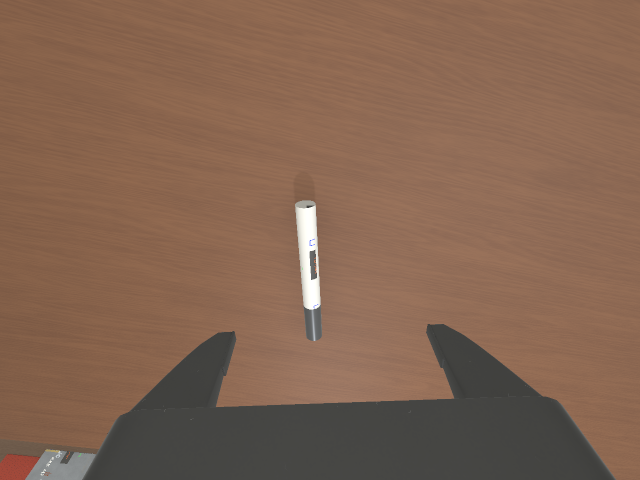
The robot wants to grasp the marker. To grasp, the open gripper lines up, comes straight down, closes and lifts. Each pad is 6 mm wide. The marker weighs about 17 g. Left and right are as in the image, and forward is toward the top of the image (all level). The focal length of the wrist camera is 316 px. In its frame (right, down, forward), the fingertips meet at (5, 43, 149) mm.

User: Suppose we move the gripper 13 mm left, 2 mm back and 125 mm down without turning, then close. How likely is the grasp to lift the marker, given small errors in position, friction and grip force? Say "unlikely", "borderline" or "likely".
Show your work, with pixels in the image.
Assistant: Open fingertips: (253, 222) and (363, 218)
Their height above the table: 3 mm
Way in: clear.
The fingers overlap it by 13 mm from their tips.
Width at the pads: 15 mm
Once gripped, the pads press on it head-on.
Weight: about 17 g
Center of mass: (310, 277), 54 mm horizontally from the middle of where it's gripped
The pads can hold that.
Answer: likely

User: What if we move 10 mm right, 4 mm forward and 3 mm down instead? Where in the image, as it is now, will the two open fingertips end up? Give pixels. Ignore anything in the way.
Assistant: (256, 324) and (447, 317)

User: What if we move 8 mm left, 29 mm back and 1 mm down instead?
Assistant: (228, 373) and (401, 367)
